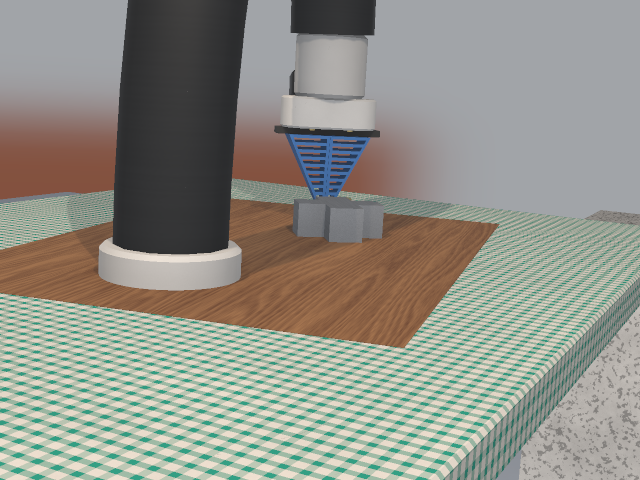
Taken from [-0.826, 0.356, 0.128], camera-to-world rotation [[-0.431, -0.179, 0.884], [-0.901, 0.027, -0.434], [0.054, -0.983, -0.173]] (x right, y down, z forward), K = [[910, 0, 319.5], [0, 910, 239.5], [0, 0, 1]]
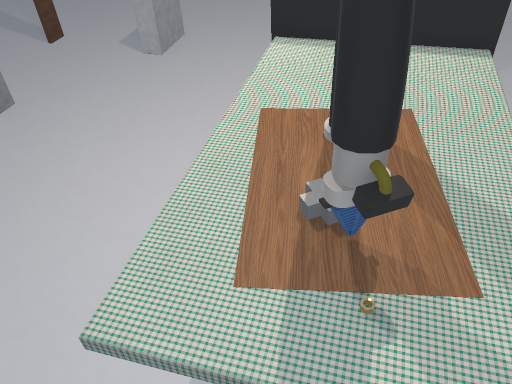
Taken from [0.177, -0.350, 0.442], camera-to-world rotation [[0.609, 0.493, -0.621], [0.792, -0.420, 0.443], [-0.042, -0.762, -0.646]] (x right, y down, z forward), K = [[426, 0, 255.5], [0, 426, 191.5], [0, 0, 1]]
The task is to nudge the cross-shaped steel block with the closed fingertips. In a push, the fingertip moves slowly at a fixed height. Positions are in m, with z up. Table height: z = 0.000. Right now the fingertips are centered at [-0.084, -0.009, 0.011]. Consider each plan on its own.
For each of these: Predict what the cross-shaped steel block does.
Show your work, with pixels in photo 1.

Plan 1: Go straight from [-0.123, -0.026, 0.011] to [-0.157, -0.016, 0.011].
Center of mass: [337, 218]
Path: [359, 216] to [368, 222]
Looking along the push, its line passes 0.027 m left of the center of mass.
Pushing on the left turns it clockwise.
Answer: It slides, and turns clockwise by about 20° (seen from above).

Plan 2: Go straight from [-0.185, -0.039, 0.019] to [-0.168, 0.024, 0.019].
Center of mass: [337, 218]
Path: [408, 217] to [332, 215]
Looking along the push, its line passes 0.020 m left of the center of mass.
Pushing on the left turns it clockwise.
Answer: It slides, and turns clockwise by about 35° (seen from above).

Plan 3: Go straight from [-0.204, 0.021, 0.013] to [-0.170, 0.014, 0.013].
Center of mass: [337, 218]
Path: [355, 230] to [343, 223]
The line of the push goes through the center of mass.
That leaves almost no lever to turn it.
Answer: It slides along with almost no turn.

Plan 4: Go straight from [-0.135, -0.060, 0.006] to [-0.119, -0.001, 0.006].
Center of mass: [337, 218]
Path: [398, 223] to [332, 221]
Looking along the push, its line passes 0.034 m right of the center of mass.
Pushing on the right turns it counterclockwise.
Answer: It slides, and turns counterclockwise by about 30° (seen from above).

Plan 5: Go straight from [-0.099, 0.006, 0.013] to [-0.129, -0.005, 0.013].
Center of mass: [337, 218]
Path: [315, 209] to [342, 215]
Looking along the push, its line passes 0.022 m left of the center of mass.
Pushing on the left turns it clockwise.
Answer: It slides, and turns clockwise by about 10° (seen from above).

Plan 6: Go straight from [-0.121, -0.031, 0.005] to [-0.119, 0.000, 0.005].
Center of mass: [337, 218]
Path: [363, 222] to [331, 222]
Looking along the push, its line passes 0.032 m right of the center of mass.
Pushing on the right turns it counterclockwise.
Answer: It slides, and turns counterclockwise by about 30° (seen from above).
